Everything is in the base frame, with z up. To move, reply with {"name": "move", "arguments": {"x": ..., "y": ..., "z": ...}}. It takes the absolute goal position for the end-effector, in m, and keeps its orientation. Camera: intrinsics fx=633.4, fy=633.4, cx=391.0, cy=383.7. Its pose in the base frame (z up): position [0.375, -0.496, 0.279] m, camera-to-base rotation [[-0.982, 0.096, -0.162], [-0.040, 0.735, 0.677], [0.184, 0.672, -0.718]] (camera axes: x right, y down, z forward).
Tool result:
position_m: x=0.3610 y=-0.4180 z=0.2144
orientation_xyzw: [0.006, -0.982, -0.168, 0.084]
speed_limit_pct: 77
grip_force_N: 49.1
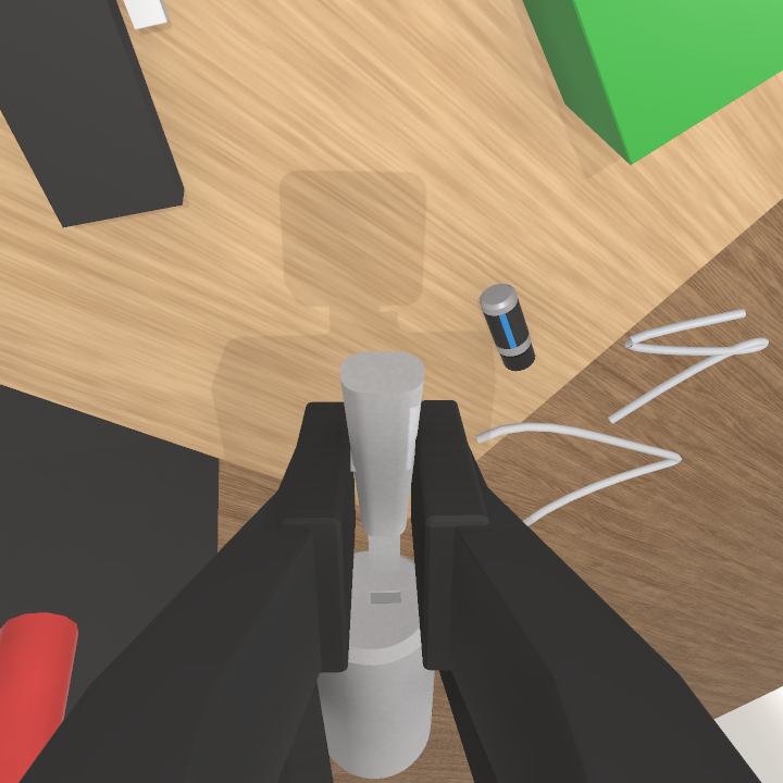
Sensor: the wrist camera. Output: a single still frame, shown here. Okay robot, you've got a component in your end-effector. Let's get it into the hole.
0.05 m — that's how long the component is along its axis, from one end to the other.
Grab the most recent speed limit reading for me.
77%
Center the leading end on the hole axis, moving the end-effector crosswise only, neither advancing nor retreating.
{"name": "move", "arguments": {"x": 0.3610, "y": -0.4180, "z": 0.2144}}
